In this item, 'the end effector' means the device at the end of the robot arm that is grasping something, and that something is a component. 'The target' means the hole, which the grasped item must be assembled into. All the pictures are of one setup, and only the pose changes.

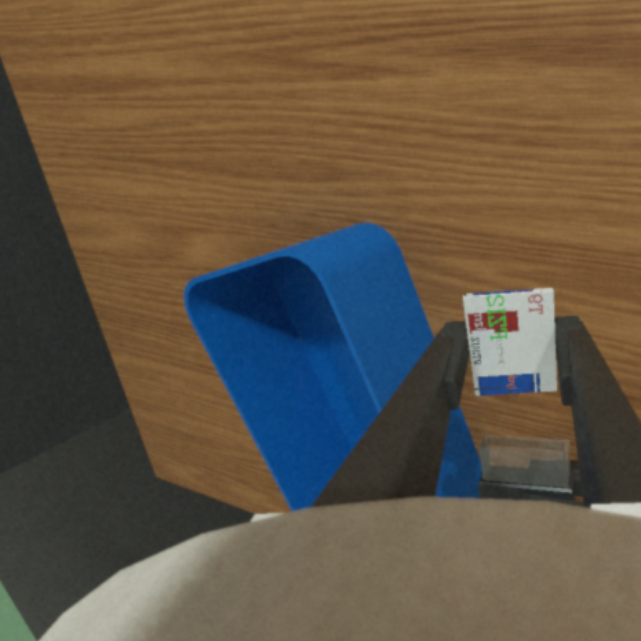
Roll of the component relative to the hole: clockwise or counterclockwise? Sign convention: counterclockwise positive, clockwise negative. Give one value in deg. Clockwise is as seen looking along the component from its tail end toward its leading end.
11
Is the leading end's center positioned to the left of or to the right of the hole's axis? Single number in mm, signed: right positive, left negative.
-1.5
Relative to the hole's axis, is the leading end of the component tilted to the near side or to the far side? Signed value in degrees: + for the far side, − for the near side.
2
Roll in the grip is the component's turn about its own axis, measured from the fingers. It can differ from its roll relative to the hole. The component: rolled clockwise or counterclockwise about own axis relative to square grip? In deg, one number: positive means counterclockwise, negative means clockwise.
1
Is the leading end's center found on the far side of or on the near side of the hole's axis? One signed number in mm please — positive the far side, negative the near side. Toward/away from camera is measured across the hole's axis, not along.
-6.4
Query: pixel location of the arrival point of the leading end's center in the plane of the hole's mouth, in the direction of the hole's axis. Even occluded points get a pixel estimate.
(520, 456)

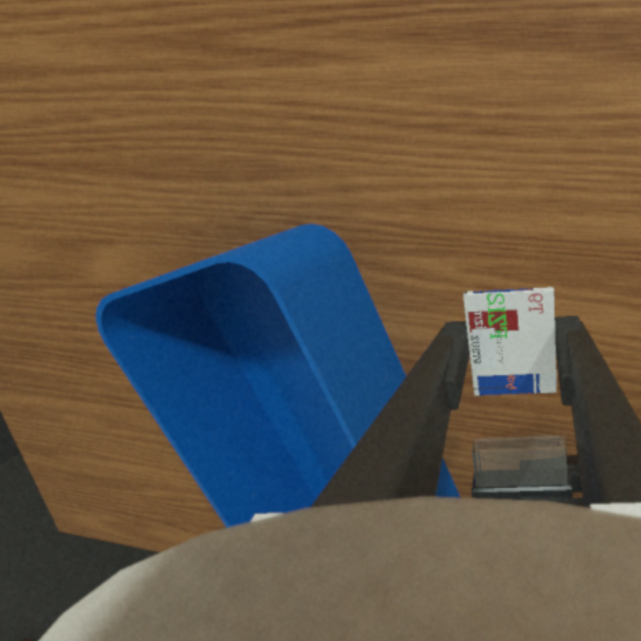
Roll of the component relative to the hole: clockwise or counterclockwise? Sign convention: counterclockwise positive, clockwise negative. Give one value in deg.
0
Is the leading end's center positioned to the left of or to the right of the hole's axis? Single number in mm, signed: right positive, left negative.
0.0
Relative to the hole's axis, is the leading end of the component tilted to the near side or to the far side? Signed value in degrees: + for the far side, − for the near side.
0
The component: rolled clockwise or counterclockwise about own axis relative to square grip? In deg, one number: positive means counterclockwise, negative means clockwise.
0
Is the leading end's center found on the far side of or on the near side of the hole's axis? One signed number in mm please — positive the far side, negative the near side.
0.0
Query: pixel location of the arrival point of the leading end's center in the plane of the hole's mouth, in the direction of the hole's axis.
(519, 443)

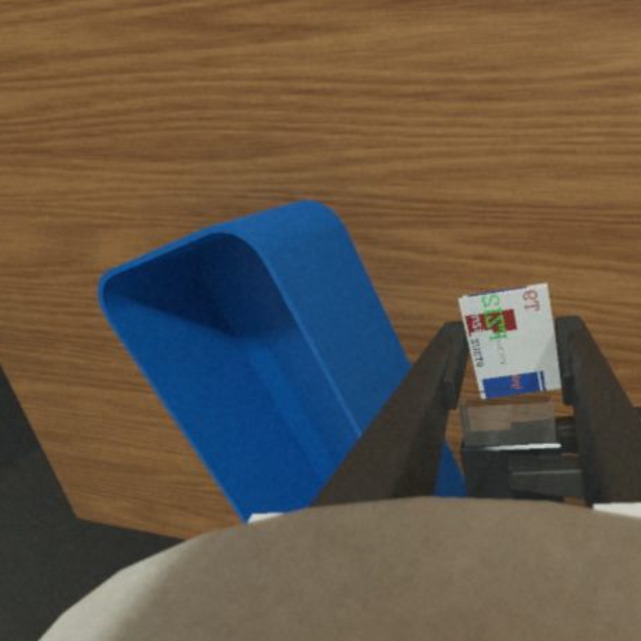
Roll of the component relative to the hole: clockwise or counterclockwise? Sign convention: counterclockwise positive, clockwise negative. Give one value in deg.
1
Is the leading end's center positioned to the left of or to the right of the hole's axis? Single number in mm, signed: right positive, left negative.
5.0
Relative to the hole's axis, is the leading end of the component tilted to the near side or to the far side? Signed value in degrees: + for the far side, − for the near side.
-1
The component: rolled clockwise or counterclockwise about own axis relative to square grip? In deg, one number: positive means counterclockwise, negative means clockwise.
0
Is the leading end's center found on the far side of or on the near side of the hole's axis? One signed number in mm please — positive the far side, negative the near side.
-5.5
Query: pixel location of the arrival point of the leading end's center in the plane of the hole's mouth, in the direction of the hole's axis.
(523, 409)

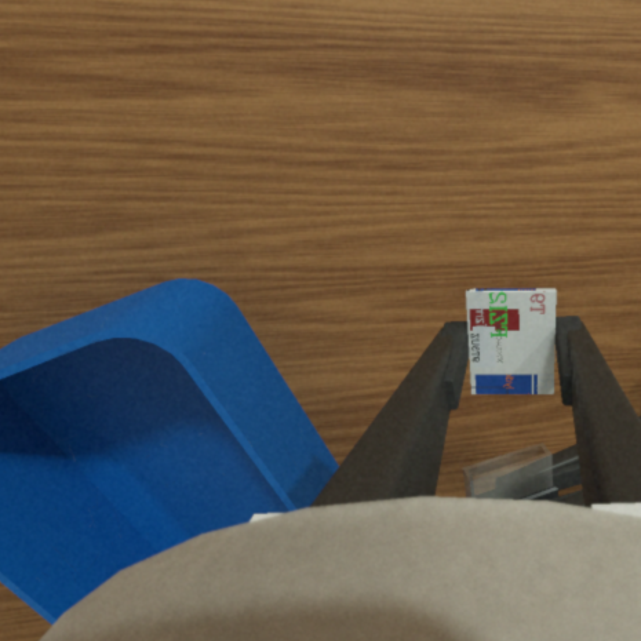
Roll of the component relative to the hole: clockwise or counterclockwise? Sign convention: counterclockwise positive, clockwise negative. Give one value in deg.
-25
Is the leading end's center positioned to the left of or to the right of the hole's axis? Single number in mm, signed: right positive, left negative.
2.7
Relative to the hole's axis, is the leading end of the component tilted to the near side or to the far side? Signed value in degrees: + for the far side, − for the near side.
-1
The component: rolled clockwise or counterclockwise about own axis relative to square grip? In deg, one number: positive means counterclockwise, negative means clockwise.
0
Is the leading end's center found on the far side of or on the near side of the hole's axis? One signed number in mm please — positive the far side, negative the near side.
-4.9
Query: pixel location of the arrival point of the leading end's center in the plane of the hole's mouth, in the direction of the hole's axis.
(516, 470)

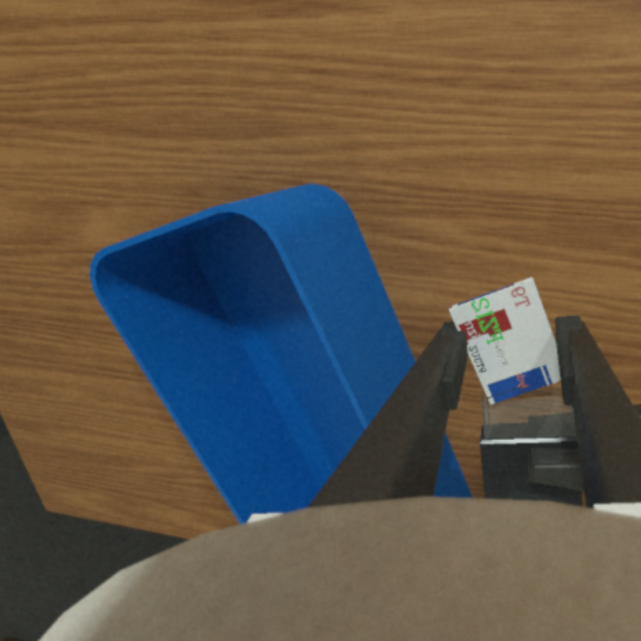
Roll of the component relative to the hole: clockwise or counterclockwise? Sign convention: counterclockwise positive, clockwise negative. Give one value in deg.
4
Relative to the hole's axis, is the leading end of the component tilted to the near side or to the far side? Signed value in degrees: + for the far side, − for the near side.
-1
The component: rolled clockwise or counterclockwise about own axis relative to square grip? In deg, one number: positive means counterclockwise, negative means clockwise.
5
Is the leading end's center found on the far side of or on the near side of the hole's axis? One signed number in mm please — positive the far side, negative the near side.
-4.4
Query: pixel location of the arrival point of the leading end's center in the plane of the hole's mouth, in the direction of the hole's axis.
(529, 401)
